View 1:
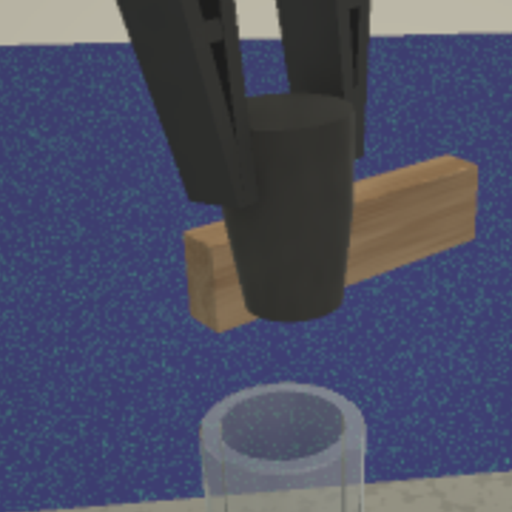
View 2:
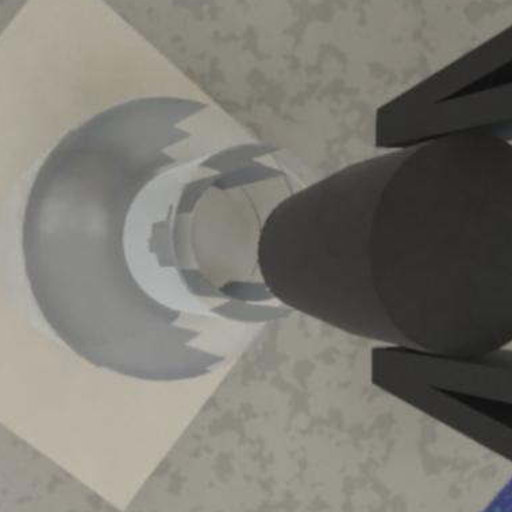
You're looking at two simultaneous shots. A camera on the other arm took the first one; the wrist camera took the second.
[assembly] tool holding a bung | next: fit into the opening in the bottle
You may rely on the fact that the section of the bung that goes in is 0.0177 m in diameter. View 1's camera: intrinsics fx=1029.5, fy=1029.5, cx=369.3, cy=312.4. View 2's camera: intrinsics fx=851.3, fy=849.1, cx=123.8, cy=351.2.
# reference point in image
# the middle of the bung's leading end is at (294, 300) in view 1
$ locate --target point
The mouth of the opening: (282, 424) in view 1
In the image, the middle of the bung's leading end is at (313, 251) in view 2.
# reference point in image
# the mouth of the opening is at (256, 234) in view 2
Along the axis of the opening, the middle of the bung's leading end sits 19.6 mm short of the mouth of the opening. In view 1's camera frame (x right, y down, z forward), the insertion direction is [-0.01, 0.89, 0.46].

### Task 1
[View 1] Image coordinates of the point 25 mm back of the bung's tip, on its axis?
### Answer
(282, 126)
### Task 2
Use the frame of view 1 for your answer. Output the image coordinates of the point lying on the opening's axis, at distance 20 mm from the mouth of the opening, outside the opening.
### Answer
(278, 303)
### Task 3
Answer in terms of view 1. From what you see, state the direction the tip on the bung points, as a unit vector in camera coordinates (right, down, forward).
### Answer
[0.03, 0.90, 0.44]
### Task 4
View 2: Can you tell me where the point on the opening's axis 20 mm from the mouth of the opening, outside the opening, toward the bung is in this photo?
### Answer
(321, 228)
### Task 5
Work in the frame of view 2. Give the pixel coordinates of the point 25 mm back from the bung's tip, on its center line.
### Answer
(452, 247)
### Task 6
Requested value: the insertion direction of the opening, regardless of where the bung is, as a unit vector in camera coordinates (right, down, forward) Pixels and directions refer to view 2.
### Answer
[-0.22, -0.10, 0.97]
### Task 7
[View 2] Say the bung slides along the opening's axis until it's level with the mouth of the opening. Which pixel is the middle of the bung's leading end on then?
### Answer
(250, 253)
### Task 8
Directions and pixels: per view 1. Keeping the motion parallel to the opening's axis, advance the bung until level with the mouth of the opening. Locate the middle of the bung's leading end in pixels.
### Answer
(297, 418)
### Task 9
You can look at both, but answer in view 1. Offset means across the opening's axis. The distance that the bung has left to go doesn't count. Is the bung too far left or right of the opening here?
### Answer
right
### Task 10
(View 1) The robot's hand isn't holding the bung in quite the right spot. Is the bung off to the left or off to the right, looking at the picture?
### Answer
It's off to the right.
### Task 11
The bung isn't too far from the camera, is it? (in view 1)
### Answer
Yes, it is.
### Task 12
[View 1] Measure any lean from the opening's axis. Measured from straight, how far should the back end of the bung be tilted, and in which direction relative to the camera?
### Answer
2°, toward the camera
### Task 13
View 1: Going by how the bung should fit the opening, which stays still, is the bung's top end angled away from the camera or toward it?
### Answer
The top end is angled 2 degrees away from the camera.
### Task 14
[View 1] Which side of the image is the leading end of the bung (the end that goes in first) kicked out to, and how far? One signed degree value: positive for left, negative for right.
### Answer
-2°
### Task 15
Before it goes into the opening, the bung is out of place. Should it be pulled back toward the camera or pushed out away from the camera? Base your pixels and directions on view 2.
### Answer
Pushed out
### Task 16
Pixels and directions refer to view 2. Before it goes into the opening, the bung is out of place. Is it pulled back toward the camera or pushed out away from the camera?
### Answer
Pulled back
